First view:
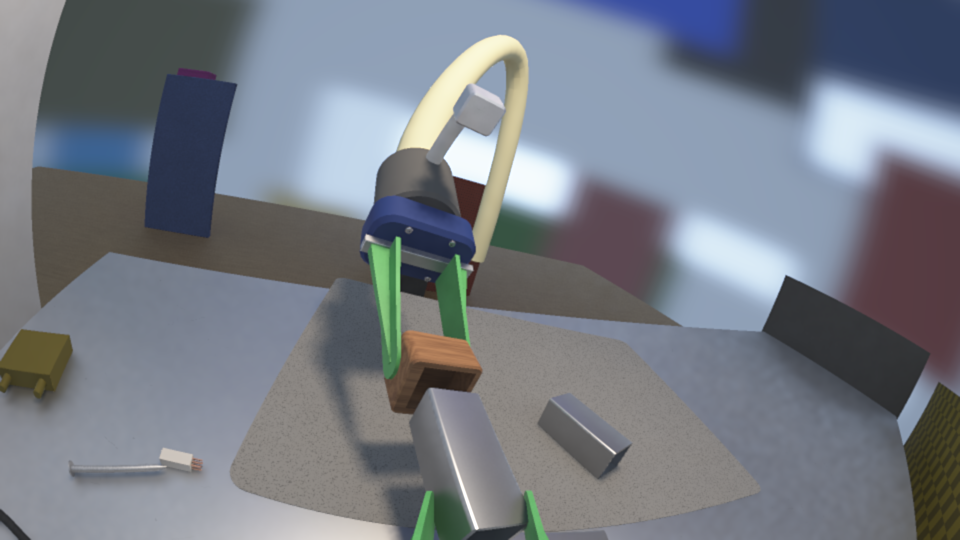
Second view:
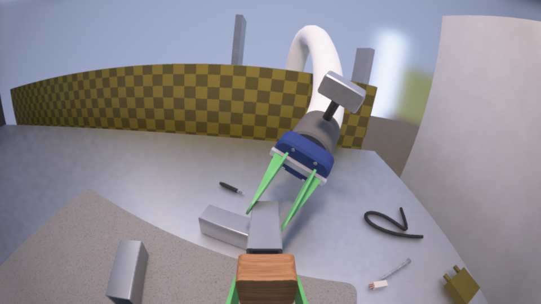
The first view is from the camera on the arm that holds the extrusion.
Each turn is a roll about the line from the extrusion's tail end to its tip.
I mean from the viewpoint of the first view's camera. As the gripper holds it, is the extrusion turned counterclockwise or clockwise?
clockwise
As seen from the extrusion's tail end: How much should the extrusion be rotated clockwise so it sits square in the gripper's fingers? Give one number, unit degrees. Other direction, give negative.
-27.8
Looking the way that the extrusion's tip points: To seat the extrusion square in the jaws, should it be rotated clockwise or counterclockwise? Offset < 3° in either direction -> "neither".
counterclockwise
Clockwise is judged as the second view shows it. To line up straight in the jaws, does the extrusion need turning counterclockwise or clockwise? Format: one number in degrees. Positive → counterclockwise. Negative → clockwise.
-27.8
